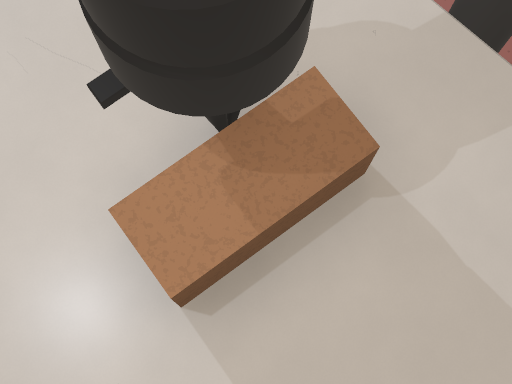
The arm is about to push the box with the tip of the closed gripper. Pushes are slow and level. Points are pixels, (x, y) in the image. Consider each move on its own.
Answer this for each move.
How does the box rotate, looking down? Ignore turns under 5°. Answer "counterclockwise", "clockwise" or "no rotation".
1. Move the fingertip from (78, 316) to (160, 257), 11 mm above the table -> no rotation
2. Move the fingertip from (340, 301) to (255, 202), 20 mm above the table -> no rotation
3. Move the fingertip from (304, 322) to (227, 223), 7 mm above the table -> clockwise
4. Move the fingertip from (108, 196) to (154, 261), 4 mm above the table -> counterclockwise
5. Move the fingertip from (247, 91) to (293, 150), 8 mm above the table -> clockwise
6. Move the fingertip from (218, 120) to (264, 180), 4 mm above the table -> clockwise
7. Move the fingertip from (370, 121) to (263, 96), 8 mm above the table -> counterclockwise
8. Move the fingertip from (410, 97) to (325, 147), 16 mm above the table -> no rotation
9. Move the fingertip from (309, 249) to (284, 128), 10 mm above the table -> counterclockwise
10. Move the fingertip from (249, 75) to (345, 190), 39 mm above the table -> clockwise
